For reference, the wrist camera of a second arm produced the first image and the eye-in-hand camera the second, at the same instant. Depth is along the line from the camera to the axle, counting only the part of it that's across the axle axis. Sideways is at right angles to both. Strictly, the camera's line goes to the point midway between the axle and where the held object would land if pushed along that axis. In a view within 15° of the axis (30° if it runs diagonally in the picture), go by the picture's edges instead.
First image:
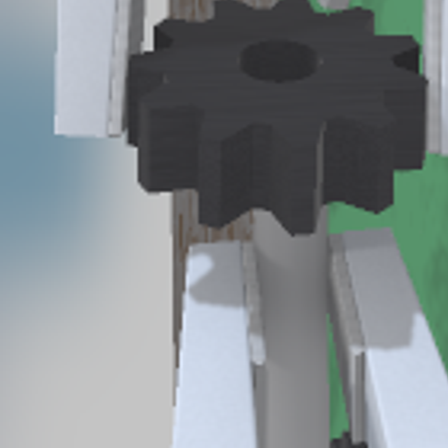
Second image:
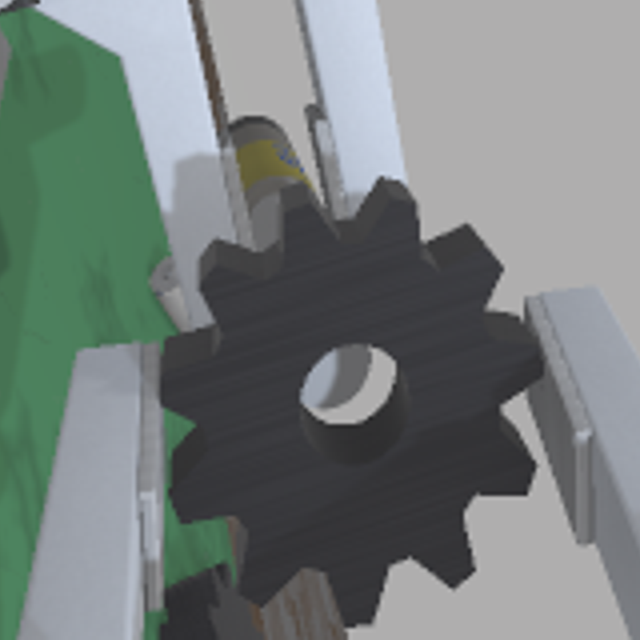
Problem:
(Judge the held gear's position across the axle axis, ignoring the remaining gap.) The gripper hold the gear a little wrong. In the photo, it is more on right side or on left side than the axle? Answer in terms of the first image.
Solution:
Left side
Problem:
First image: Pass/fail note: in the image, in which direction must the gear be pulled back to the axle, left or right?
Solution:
Right
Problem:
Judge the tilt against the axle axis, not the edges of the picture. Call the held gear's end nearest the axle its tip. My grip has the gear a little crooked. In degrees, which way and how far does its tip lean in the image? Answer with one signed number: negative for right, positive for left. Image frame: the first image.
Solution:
2°
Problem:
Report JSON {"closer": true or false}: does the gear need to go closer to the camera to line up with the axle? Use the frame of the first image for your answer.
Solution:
{"closer": true}
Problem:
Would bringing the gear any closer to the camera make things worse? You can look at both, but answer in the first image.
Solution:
No
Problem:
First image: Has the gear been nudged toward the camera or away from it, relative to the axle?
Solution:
Away from it
